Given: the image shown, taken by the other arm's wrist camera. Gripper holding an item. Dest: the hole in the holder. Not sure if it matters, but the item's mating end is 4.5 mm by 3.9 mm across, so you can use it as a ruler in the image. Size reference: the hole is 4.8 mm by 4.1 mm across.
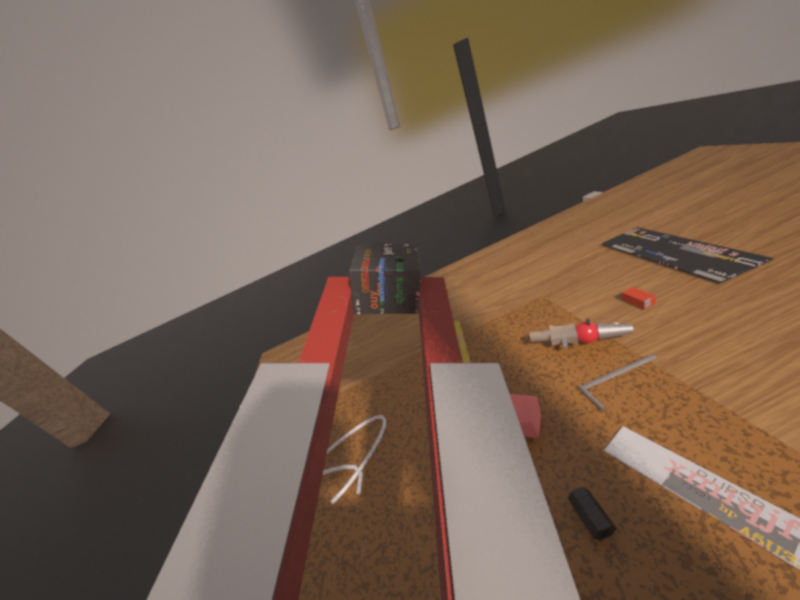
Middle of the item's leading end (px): (394, 128)
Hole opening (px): (399, 259)
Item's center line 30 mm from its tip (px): (368, 26)
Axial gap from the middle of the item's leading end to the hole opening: 52 mm
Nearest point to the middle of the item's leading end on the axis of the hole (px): (399, 129)
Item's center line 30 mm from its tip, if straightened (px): (394, 20)
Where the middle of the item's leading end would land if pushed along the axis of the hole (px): (395, 256)

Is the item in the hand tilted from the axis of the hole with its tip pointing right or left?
Right

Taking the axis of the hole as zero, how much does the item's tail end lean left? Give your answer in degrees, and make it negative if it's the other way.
16

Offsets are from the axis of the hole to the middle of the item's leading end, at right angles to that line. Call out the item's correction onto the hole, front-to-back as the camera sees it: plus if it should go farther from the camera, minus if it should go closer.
-4 mm

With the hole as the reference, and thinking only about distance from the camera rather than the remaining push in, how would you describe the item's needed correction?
Closer to the camera

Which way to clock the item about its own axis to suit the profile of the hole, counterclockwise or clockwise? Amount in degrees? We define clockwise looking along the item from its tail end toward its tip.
Hard to tell from this view: somewhere between 8° counterclockwise and 47° counterclockwise. A closer look or another angle would help.

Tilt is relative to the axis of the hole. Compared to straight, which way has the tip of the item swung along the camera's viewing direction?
Toward the camera
